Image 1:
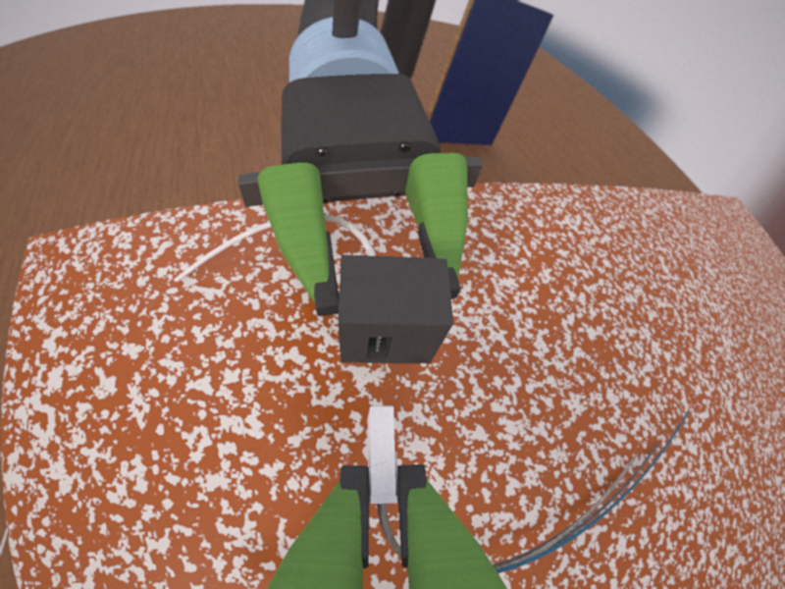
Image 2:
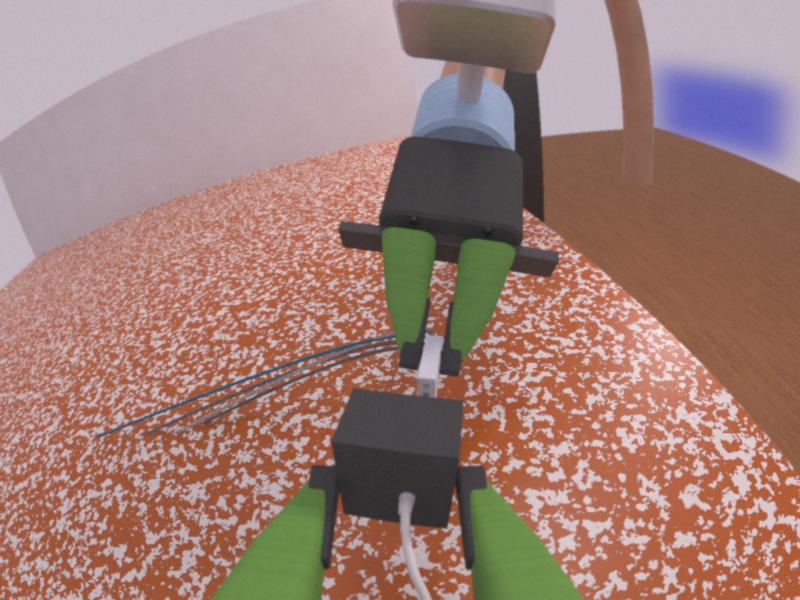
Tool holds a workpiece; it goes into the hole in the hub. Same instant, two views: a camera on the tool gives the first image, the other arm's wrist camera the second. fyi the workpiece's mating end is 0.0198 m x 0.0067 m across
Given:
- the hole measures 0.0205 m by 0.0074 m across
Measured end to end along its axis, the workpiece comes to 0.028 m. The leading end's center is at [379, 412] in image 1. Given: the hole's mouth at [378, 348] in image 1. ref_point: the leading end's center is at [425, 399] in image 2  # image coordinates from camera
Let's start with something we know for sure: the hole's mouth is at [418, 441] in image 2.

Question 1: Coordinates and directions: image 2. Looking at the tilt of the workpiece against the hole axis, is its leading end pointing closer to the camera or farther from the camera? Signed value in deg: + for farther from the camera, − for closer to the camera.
-0.1
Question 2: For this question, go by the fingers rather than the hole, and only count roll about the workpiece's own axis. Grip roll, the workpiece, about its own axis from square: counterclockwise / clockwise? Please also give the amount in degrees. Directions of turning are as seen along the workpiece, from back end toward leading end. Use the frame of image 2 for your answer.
4.5° clockwise
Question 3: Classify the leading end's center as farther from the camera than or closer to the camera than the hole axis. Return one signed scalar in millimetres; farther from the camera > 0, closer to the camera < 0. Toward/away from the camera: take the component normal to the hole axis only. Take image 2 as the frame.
0.0
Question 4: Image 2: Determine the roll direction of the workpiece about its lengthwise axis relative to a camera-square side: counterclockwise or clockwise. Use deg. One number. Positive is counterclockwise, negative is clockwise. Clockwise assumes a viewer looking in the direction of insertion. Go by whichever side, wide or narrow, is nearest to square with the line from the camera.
-5.0
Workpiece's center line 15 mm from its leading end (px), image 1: [380, 459]
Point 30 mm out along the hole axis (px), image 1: [379, 438]
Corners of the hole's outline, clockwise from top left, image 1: [368, 337], [392, 337], [386, 358], [366, 358]
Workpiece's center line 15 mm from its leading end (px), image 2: [429, 375]
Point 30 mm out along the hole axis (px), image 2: [428, 385]
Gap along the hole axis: 21.6 mm
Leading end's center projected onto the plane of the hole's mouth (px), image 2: [418, 441]
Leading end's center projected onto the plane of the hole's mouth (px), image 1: [378, 348]
